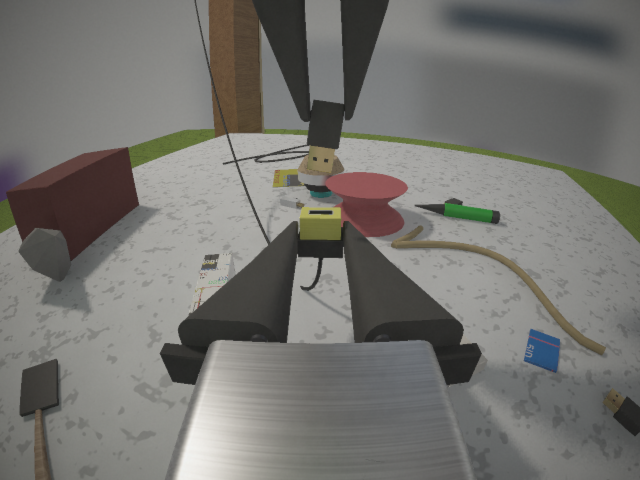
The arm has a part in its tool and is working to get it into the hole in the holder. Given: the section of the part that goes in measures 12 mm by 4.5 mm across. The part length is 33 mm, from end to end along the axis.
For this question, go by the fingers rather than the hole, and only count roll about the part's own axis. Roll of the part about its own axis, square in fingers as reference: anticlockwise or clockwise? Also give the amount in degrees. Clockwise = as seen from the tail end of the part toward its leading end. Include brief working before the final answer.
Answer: Across its leading end, its midline runs from [306, 168] to [331, 172]
Square in the fingers, that would run from [306, 168] to [331, 172]
So it's rolled about 0°
Answer: 0°
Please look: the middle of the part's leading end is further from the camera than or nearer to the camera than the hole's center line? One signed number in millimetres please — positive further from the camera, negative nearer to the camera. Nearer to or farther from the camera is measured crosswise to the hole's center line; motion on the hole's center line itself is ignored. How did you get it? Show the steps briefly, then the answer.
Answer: Leading end at [319, 170], hole at [320, 212]
Gap along the axis ≈ 27.4 mm
Pushed straight in, it lands at [319, 221]
Its miss has a component of 8.8 px nearer to the camera
Scale that way ≈ 0.79 px/mm
Offset = 8.8 / 0.79 = 11.1 mm
Answer: -11.1
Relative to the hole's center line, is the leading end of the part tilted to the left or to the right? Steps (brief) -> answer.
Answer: Leading end at [319, 170]
30 mm back along its center line: [328, 108]
If it were straight, that would be at [318, 108]
The difference has a component of 9.3 px to the right
At about 2.19 px/mm, that's 9.3 / 2.19 = 4.2 mm
Its tail end leans asin(4.2 / 30) = 8° that way, so its leading end points to the left
Answer: left
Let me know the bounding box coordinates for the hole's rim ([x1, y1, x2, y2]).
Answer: [309, 210, 332, 214]
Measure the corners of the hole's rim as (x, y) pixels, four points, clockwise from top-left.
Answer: [309, 210], [332, 210], [332, 214], [309, 214]
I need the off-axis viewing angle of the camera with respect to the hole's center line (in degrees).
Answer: 66°
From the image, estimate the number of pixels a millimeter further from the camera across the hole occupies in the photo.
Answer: 0.7
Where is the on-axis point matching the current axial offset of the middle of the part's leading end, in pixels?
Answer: [320, 164]
